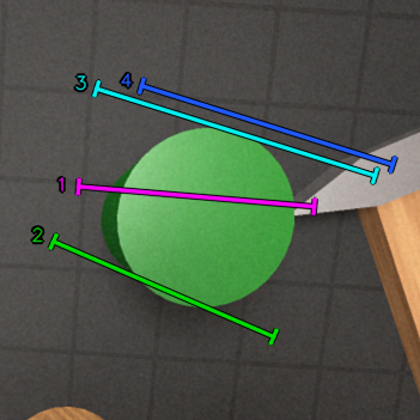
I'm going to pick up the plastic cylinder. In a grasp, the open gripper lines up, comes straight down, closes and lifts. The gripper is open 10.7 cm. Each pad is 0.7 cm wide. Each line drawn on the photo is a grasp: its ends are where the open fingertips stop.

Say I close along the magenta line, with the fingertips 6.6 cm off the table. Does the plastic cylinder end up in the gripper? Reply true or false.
true
